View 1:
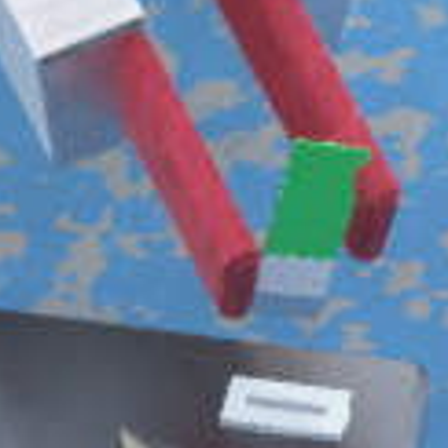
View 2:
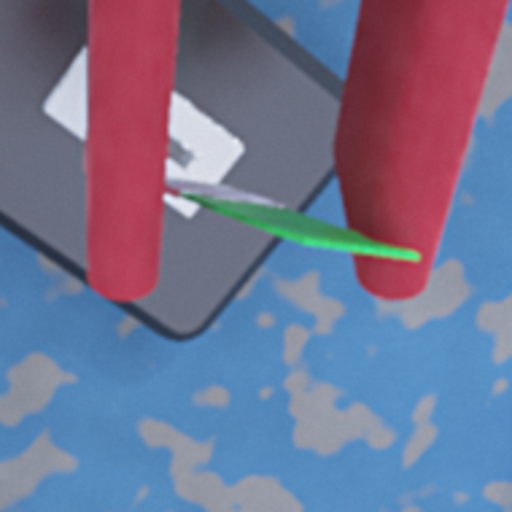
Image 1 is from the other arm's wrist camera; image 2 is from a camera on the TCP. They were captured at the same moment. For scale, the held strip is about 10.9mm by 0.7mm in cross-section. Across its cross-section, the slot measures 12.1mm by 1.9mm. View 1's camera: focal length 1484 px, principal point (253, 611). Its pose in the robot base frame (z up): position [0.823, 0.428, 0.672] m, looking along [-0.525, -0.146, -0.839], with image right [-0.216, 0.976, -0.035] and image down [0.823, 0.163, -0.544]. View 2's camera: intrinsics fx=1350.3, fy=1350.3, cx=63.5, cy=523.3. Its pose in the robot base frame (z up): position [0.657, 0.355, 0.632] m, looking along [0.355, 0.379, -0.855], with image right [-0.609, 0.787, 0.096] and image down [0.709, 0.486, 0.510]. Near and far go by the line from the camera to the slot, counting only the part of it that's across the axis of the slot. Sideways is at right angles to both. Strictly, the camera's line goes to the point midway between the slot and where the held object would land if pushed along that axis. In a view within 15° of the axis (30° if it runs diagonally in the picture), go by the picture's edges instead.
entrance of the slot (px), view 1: (286, 405)
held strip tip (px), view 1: (281, 315)
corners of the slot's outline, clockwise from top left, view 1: (250, 395), (325, 405), (323, 414), (247, 404)
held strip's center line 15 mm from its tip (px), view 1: (308, 226)
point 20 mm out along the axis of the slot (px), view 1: (284, 314)
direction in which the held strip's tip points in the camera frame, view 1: [-0.24, 0.70, 0.67]
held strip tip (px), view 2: (175, 181)
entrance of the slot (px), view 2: (145, 129)
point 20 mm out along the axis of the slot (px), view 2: (179, 188)
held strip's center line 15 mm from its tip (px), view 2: (267, 215)
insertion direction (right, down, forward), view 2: [-0.10, -0.51, 0.85]
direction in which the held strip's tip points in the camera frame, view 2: [-0.43, -0.39, 0.81]
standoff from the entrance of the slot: 19.5 mm
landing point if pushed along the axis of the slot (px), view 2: (143, 125)
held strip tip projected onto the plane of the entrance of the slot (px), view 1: (283, 403)
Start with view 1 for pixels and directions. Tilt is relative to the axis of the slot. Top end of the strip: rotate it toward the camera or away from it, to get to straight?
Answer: Toward
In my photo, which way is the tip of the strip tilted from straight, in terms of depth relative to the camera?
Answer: Toward the camera
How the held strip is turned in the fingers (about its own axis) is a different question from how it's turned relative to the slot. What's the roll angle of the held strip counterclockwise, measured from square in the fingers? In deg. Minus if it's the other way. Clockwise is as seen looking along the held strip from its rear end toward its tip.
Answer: -12
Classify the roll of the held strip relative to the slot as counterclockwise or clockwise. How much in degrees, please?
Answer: counterclockwise, 23°
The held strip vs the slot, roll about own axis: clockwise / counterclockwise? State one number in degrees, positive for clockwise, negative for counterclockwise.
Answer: -23
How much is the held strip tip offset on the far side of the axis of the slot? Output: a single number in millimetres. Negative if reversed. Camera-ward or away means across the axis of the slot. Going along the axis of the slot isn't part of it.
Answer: 0.3
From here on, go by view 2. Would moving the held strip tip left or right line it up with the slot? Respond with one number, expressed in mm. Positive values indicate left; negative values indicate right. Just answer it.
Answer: 0.0
